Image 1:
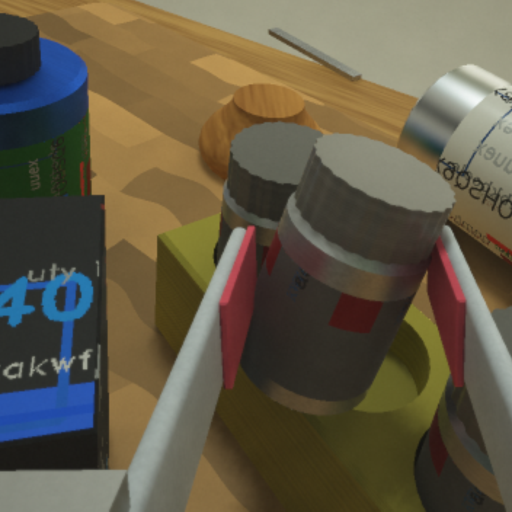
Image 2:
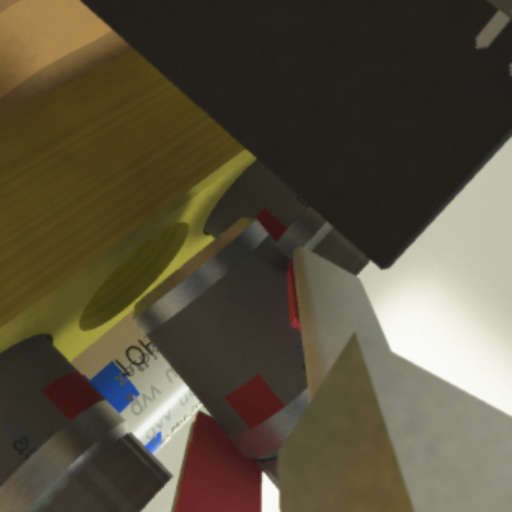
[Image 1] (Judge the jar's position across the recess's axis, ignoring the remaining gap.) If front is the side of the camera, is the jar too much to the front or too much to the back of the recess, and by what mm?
Too much to the front, 17.2 mm.
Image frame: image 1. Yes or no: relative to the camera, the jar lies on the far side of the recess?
No
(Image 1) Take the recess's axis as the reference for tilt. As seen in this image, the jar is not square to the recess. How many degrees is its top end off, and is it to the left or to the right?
9 degrees, to the right
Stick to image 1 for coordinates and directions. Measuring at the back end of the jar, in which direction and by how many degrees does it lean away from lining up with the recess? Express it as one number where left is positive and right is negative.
-9°
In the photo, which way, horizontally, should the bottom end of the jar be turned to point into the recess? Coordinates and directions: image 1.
Right
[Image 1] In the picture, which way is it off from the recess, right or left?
left
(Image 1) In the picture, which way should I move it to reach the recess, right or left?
right
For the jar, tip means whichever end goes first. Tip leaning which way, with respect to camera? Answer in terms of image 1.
Toward the camera.
